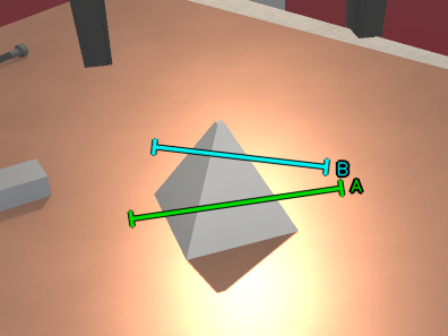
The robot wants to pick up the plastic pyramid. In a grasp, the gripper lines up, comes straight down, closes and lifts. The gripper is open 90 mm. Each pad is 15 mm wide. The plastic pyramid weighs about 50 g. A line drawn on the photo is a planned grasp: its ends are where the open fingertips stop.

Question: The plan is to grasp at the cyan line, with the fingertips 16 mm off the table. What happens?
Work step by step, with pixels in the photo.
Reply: Open fingertips: (154, 146) and (326, 167)
Way in: clear.
The fingers overlap it by 11 mm from their tips.
They meet a corner or a slope.
That's too steep for friction to hold.
Answer: It slips out of the fingers as they lift.
